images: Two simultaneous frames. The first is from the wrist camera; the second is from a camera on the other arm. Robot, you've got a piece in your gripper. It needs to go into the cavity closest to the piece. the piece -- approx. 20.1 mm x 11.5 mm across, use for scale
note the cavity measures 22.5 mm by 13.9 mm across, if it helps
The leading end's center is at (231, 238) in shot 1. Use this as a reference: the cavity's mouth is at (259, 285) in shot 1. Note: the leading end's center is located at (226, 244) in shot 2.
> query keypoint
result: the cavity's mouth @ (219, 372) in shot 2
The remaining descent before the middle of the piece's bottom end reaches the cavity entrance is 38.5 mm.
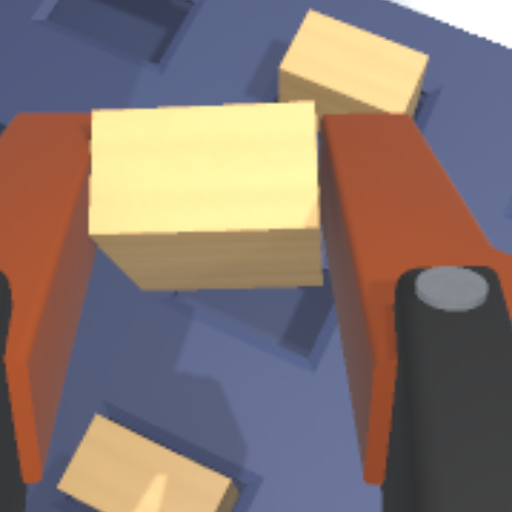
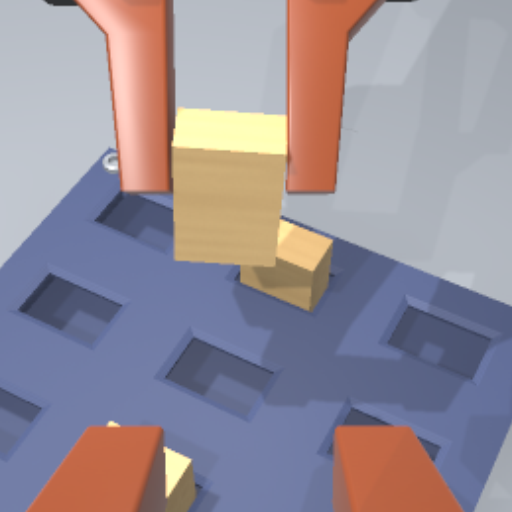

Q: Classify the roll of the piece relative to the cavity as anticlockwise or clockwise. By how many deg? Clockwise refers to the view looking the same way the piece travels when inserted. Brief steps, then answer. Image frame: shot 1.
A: Across its leading end, its midline runs from (143, 241) to (321, 235)
Matched to the cavity, that would run from (153, 203) to (313, 274)
So it's rolled about 26° anticlockwise
Final answer: anticlockwise, 26 degrees

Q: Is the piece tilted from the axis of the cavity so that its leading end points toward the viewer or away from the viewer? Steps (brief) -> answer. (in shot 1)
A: Leading end at (231, 238)
20 mm back along its center line: (211, 189)
If it were straight, that would be at (221, 169)
The difference has a component of 18.1 px toward the viewer
At about 9.8 px/mm, that's 18.1 / 9.8 = 1.8 mm
Its upper end leans asin(1.8 / 20) = 5° that way, so its leading end points away from the viewer
Final answer: away

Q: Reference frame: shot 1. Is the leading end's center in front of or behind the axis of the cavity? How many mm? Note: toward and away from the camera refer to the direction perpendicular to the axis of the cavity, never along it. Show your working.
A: Shot 1: leading end at (231, 238), cavity at (259, 285)
Shot 2: leading end at (226, 244), cavity at (219, 372)
Let g be the gap along the axis, d the offset away from shot 1's camera, and s the offset to the right in shot 1
s ≈ -2.9 mm
In shot 1 it looks 5.5 mm out along the axis: 0.28 g + 0.96 d + 0.03 s = 5.5
In shot 2 it looks 26.0 mm out along the axis: 0.56 g - 0.83 d + 0.01 s = 26.0
Solving: g = 38.5 mm, d = -5.4 mm
Final answer: in front, 5.4 mm
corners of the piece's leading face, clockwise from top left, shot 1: (144, 192), (319, 186), (322, 285), (143, 290)
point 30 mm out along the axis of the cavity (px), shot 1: (253, 217)
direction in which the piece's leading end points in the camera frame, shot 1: [0.10, 0.37, 0.92]
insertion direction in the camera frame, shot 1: [0.05, 0.46, 0.89]
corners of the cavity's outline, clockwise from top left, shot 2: (193, 334), (274, 369), (246, 413), (164, 375)
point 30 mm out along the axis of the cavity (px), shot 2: (214, 292)
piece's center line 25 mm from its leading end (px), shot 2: (230, 139)
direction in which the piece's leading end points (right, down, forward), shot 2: [-0.07, 0.60, 0.80]
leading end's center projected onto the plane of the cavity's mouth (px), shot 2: (230, 353)
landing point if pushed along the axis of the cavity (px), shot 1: (243, 322)

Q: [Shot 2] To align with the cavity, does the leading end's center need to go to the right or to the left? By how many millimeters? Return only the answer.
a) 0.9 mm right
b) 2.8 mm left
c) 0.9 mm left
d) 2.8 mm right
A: b

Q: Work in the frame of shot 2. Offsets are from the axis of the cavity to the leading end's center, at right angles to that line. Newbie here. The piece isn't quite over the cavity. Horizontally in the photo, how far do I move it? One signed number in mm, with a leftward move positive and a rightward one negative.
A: +2.8 mm

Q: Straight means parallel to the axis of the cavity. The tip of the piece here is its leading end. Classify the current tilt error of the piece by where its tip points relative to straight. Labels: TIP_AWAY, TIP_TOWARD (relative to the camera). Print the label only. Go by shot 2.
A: TIP_TOWARD

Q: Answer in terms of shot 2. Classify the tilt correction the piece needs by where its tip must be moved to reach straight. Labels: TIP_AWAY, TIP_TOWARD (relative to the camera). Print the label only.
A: TIP_AWAY

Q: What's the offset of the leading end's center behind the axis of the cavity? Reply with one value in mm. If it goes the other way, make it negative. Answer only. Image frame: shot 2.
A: 5.5

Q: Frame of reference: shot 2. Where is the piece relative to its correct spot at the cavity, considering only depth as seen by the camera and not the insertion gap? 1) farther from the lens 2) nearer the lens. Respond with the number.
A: 1
